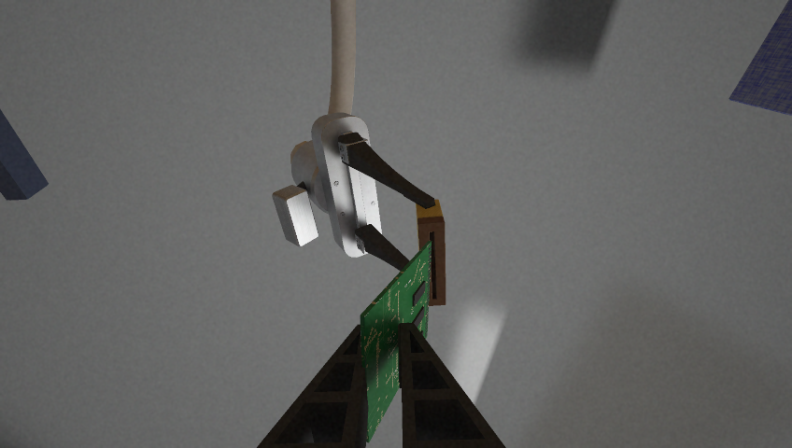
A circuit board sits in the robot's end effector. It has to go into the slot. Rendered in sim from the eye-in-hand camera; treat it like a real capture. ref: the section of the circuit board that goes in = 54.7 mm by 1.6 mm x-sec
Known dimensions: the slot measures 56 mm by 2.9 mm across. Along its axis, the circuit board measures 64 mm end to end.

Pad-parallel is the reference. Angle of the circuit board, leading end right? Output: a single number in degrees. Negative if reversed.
+25
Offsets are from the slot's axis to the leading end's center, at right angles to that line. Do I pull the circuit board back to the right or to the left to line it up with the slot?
right
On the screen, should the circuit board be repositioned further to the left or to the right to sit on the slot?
It should be repositioned further to the right.
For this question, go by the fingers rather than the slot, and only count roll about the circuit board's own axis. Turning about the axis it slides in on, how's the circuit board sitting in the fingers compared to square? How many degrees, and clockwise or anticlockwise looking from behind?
2 degrees clockwise
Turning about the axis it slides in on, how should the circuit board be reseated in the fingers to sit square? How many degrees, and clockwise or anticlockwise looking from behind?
2 degrees anticlockwise
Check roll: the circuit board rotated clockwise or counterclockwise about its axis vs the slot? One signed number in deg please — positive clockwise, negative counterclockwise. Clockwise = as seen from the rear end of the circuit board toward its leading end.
+3
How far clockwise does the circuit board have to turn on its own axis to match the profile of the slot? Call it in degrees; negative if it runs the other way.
-3
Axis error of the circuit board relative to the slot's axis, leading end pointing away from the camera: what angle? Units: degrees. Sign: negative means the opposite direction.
+14
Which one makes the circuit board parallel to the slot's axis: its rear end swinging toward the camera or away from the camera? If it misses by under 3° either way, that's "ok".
Away
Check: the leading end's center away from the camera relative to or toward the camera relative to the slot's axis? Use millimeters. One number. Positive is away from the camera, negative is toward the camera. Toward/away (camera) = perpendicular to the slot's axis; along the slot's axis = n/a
-23.1
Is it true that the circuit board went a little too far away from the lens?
No
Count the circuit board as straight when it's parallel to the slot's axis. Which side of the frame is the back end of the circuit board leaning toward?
Left
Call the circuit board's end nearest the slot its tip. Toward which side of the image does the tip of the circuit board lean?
Right
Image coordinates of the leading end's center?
(428, 290)
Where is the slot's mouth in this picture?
(433, 267)
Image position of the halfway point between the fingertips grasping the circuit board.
(386, 334)
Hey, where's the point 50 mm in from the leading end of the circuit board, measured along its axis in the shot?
(383, 357)
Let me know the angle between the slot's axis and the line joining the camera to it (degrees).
38°
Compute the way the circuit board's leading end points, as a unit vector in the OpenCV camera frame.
[0.42, -0.31, 0.85]
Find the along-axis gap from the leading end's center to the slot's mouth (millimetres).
46.8 mm
